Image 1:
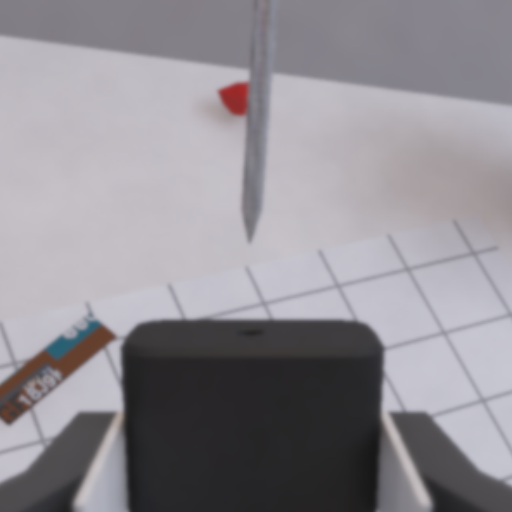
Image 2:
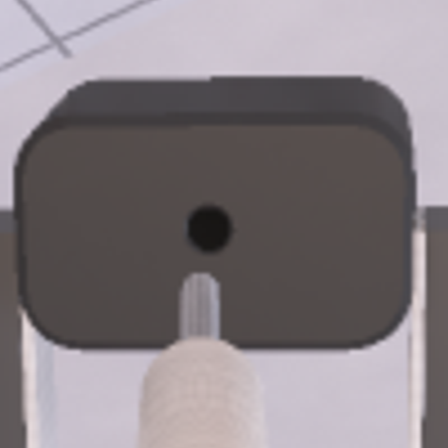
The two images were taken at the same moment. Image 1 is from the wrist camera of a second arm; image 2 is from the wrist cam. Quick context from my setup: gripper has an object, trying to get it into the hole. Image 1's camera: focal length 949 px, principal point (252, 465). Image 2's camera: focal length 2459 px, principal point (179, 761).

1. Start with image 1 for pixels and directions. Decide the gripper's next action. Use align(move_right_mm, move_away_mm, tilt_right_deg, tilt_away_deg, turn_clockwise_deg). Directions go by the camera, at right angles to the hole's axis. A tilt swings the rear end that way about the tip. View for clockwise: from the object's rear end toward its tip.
align(0.0, 1.7, -4, 2, 0)
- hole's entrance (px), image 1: (249, 331)
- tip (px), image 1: (249, 243)
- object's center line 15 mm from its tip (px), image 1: (257, 117)
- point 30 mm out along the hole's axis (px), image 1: (249, 88)
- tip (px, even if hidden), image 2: (200, 278)
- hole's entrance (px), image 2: (208, 229)
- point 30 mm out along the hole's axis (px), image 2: (183, 305)
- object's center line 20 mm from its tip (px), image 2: (200, 340)
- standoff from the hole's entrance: 11.7 mm
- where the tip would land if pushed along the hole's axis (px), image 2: (209, 250)
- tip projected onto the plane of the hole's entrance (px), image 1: (249, 334)
